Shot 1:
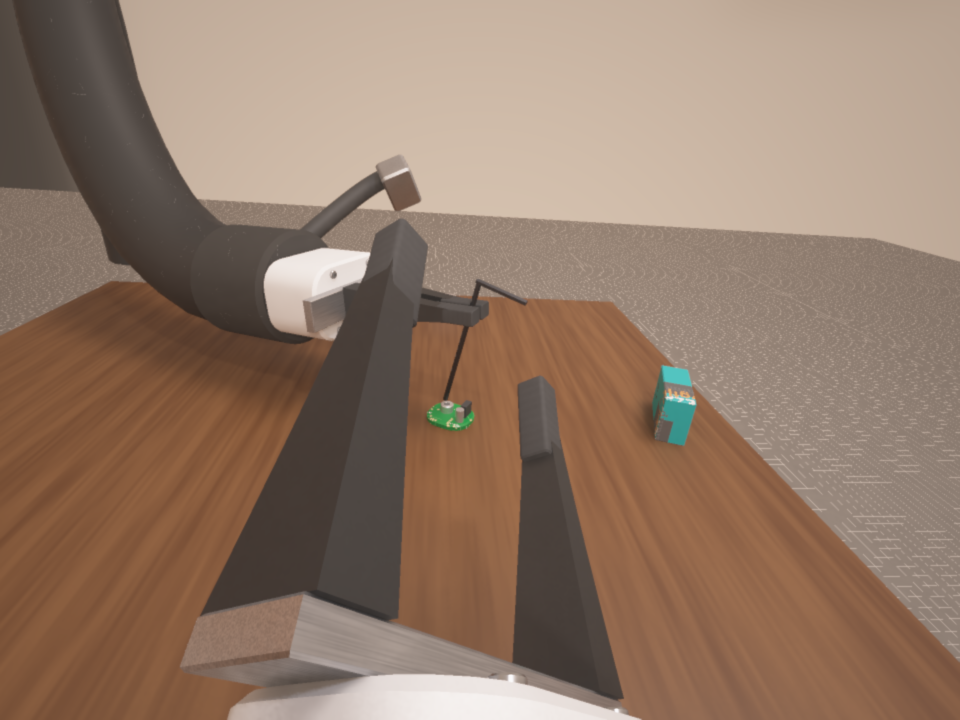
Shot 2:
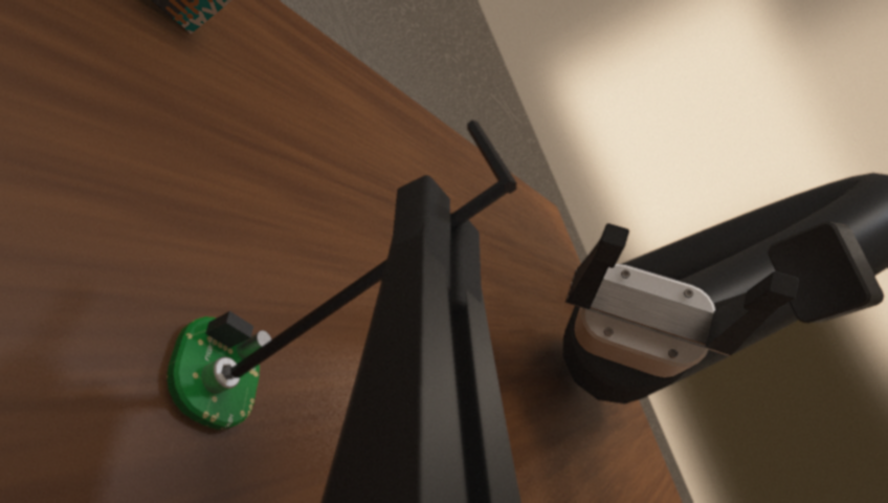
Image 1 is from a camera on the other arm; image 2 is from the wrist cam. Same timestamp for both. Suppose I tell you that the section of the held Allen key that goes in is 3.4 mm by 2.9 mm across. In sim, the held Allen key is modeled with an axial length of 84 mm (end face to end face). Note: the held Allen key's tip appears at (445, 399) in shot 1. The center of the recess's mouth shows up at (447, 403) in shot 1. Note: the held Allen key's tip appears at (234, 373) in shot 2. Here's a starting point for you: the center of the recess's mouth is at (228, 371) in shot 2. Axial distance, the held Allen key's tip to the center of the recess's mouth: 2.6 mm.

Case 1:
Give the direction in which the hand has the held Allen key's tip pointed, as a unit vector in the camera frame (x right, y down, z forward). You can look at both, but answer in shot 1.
[-0.26, 0.82, 0.51]

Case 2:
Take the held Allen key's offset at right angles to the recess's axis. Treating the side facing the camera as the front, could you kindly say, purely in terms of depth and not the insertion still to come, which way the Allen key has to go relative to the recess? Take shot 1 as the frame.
Toward the front

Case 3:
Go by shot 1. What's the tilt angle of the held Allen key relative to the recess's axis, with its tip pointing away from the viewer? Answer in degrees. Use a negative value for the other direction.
6

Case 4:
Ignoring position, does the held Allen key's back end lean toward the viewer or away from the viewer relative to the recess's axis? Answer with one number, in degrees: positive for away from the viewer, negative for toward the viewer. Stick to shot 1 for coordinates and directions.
-6

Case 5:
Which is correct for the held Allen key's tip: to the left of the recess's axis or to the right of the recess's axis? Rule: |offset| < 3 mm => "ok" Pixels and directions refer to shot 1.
ok

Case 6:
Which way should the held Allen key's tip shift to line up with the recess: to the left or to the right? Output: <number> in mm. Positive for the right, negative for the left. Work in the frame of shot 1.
1.3

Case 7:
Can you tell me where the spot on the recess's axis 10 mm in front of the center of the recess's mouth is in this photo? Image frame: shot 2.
(256, 358)

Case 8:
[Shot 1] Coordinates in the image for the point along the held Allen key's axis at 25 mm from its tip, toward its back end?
(454, 367)

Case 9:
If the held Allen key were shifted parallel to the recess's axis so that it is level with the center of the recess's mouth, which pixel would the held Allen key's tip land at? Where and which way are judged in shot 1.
(445, 403)

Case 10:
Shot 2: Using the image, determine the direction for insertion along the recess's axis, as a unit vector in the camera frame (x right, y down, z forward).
[-0.83, 0.41, 0.37]

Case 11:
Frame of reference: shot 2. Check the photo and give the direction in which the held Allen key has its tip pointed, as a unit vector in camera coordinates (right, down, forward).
[-0.81, 0.55, 0.20]

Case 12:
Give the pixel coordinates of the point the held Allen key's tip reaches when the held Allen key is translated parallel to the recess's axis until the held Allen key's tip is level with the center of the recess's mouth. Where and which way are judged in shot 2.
(227, 376)

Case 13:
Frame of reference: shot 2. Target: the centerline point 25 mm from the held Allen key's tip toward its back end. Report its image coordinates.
(311, 320)

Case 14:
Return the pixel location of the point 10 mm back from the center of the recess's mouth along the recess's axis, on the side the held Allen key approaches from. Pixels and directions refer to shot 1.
(447, 389)

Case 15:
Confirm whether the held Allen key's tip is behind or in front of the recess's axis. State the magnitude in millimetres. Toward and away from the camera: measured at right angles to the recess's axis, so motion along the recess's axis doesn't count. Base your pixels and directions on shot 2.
In front, 1.0 mm

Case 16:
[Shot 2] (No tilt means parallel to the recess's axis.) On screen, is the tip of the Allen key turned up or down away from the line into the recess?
down

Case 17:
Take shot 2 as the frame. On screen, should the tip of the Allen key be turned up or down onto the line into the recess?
up

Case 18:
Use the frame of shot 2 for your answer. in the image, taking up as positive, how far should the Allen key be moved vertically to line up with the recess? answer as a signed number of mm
+1.0 mm

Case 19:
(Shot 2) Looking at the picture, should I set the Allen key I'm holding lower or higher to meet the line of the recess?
higher
